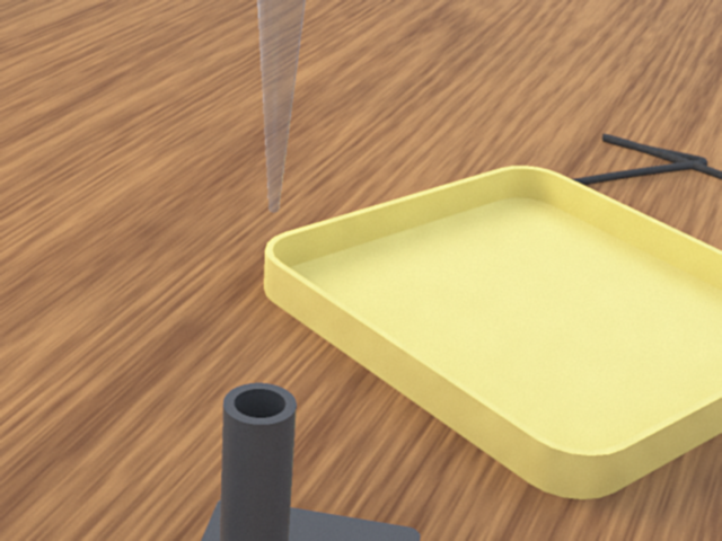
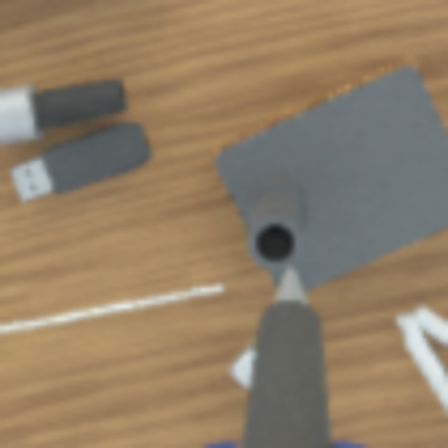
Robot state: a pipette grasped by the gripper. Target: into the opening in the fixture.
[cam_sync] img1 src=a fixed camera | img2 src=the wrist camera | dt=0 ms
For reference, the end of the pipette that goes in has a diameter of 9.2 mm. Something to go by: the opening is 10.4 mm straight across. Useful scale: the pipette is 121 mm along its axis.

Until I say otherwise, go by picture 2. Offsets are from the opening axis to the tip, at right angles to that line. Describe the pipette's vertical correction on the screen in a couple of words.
Move it down

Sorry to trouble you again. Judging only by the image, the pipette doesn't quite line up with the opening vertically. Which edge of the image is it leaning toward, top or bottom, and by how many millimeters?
Top, 2 mm

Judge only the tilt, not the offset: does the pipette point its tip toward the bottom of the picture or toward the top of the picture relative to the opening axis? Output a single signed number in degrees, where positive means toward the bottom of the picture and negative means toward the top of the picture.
0

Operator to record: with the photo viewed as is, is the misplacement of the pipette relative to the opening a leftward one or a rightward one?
Rightward

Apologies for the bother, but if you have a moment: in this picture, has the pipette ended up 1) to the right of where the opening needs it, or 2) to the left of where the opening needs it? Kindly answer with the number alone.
1
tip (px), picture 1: [273, 210]
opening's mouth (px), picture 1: [259, 403]
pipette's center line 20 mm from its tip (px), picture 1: [277, 110]
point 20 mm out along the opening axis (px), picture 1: [263, 317]
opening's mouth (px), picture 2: [275, 243]
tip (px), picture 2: [290, 271]
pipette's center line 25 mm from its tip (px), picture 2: [290, 299]
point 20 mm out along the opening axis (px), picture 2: [274, 259]
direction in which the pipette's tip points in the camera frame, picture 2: [0.01, -0.38, 0.92]
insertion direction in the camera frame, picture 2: [0.00, -0.38, 0.92]
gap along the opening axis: 41 mm
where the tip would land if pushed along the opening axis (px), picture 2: [290, 237]
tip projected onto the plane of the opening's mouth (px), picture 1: [265, 392]
